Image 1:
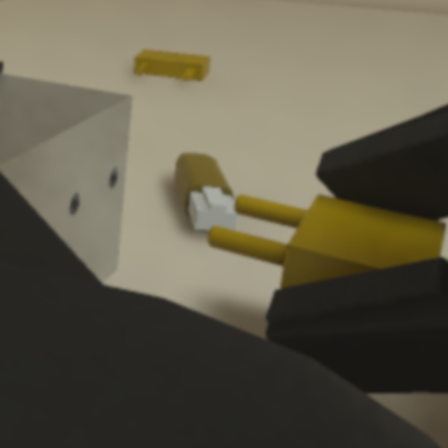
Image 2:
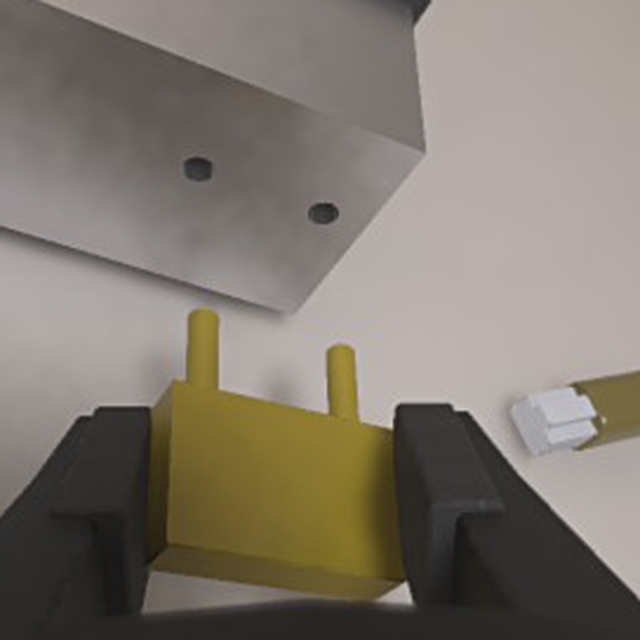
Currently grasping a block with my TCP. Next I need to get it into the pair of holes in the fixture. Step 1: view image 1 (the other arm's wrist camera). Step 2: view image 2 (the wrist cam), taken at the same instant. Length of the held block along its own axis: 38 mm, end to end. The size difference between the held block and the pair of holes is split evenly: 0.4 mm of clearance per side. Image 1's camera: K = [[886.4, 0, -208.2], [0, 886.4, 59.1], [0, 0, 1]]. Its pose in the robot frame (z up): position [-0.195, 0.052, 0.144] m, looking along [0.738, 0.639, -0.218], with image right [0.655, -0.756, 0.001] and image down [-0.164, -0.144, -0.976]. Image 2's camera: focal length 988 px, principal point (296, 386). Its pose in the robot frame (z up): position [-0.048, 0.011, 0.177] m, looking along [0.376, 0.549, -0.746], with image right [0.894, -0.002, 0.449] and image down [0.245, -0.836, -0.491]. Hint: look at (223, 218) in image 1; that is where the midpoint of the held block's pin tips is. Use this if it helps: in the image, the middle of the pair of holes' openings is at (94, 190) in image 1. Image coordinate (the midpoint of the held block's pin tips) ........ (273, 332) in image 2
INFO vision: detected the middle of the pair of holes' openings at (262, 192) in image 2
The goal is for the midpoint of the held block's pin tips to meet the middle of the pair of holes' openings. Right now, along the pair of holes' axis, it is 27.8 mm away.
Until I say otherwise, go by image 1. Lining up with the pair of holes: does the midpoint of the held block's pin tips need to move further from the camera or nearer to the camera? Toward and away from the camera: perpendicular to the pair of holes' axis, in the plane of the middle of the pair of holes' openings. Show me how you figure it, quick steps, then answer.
Image 1: leading end at (223, 218), pair of holes at (94, 190)
Image 2: leading end at (273, 332), pair of holes at (262, 192)
Let g be the gap along the axis, d the offset away from image 1's camera, and s the offset downward in image 1
s ≈ -0.7 mm
In image 1 it looks 27.0 mm out along the axis: 0.94 g + 0.34 d = 27.0
In image 2 it looks 2.2 mm across the axis (right is positive): 0.71 d - 0.71 s = 2.2
Solving: g = 27.9 mm, d = 2.4 mm
So: nearer
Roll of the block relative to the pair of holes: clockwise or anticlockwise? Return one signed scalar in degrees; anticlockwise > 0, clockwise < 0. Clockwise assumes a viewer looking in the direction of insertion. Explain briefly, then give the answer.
Across its leading end, its midline runs from (221, 228) to (224, 209)
Matched to the pair of holes, that would run from (221, 228) to (224, 209)
So it's rolled about 0°
So: 0
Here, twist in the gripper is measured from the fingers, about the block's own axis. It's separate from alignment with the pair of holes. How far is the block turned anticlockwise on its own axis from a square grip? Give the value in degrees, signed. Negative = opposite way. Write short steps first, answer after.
Across its leading end, its midline runs from (221, 228) to (224, 209)
Square in the fingers, that would run from (223, 225) to (223, 211)
So it's rolled about 26° clockwise
So: -26
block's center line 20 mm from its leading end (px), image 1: (328, 245)
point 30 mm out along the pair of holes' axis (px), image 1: (231, 224)
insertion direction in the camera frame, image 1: [-0.76, -0.14, 0.64]
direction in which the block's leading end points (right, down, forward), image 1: [-0.78, -0.16, 0.60]
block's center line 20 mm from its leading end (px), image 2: (276, 451)
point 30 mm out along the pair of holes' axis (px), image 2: (259, 339)
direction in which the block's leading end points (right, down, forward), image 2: [-0.03, -0.86, 0.51]
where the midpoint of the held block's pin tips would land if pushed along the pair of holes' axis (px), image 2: (275, 197)
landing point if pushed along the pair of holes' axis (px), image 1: (99, 188)
